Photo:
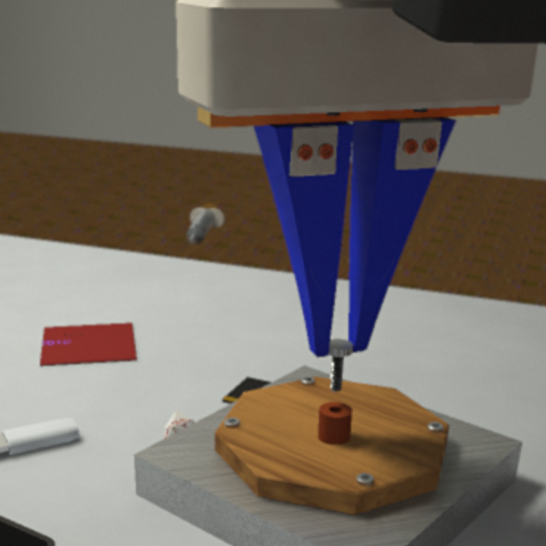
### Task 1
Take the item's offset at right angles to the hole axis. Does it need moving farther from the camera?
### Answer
No.
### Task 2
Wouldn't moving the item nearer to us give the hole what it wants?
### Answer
Yes
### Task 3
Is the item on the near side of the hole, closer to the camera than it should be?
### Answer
No
